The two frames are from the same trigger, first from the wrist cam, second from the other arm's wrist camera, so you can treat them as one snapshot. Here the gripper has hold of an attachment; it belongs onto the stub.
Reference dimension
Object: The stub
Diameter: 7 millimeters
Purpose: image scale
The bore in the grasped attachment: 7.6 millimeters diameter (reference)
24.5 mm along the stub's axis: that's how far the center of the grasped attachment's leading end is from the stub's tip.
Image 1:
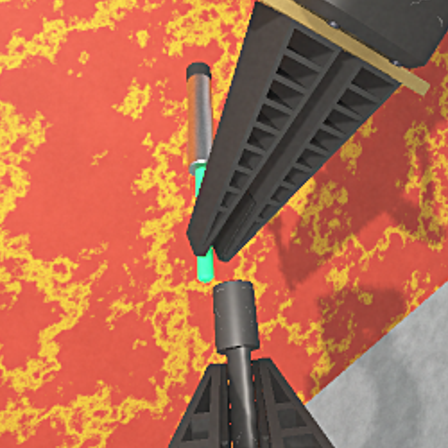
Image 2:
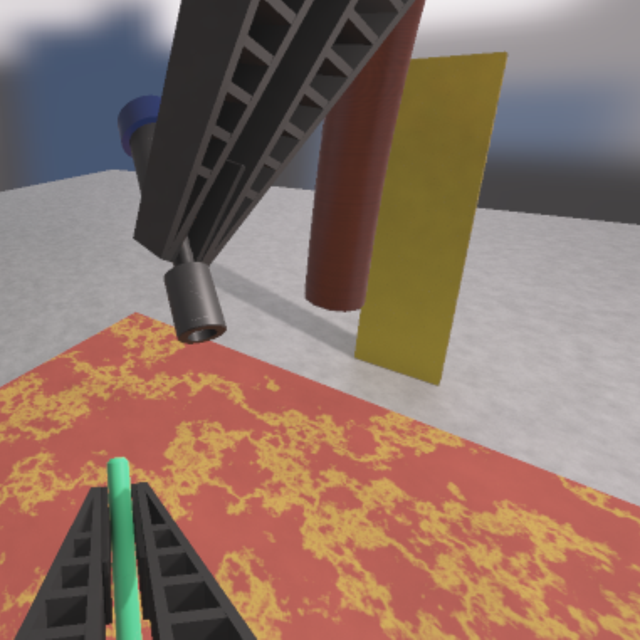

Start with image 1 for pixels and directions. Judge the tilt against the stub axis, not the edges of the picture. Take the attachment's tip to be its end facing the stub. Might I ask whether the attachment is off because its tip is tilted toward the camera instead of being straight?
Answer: Yes

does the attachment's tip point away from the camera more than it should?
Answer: no

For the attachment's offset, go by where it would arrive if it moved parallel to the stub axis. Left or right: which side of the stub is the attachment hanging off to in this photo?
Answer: right

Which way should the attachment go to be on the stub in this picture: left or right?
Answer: left

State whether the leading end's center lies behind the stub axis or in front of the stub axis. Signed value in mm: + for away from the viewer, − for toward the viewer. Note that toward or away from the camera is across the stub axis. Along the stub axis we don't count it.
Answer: -53.1

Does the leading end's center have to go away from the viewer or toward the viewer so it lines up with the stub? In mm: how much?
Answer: away, 53.1 mm
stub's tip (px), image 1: (205, 280)
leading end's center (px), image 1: (232, 286)
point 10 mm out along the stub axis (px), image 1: (206, 304)
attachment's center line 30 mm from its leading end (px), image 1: (242, 402)
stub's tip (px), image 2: (117, 457)
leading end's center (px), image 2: (202, 335)
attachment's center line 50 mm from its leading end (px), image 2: (162, 182)
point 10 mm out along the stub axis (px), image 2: (115, 424)
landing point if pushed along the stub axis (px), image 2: (220, 443)
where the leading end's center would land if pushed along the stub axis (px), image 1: (227, 214)
